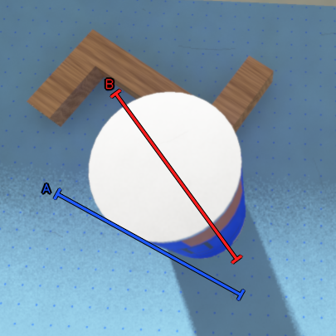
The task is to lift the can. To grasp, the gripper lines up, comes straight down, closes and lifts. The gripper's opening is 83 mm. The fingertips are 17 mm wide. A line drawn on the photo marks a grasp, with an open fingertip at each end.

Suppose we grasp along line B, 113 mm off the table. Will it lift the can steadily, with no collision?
Yes.
